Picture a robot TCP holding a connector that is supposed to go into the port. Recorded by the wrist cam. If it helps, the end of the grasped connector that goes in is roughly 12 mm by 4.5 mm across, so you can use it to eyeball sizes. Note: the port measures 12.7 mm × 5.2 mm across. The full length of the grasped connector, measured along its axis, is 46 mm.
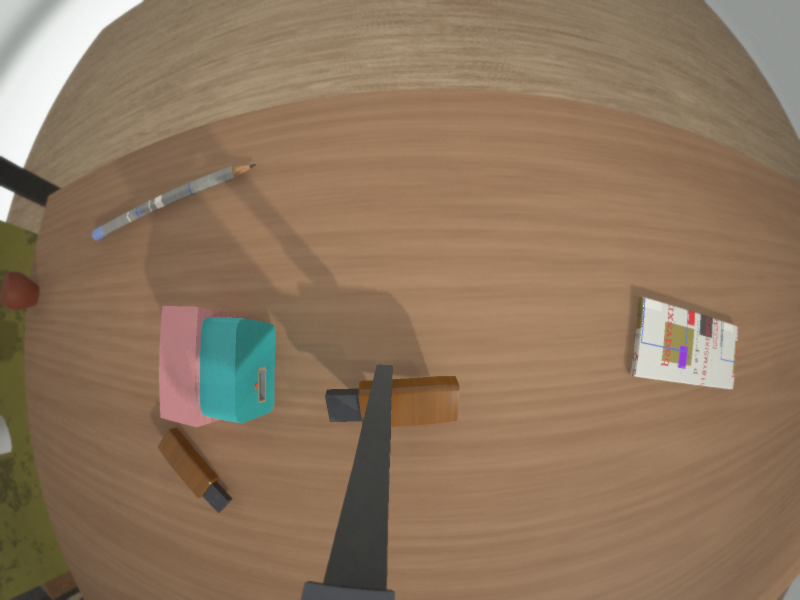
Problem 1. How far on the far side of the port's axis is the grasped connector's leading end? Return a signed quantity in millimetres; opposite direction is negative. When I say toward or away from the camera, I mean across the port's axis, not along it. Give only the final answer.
-3
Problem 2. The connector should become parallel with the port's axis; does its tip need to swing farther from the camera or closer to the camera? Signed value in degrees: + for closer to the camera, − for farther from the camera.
-4.7
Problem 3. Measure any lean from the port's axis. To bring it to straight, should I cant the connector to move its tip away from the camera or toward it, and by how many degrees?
Tip away from the camera, 4.7°
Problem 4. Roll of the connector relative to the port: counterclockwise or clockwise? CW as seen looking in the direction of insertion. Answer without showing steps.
Counterclockwise
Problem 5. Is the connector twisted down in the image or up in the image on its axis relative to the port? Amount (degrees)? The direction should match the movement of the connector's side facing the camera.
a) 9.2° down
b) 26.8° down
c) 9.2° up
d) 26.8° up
b
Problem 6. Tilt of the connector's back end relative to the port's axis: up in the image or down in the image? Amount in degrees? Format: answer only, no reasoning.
5.3° up
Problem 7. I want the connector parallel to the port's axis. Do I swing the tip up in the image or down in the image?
Up
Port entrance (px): (262, 384)
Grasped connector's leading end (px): (328, 405)
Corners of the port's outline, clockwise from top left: (259, 369), (265, 368), (265, 399), (259, 401)
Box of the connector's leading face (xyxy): [324, 388, 331, 422]
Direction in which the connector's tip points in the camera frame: [-1.00, 0.05, -0.05]
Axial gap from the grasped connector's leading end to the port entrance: 29 mm
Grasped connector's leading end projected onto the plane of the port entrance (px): (257, 398)
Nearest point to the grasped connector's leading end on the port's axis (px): (331, 391)
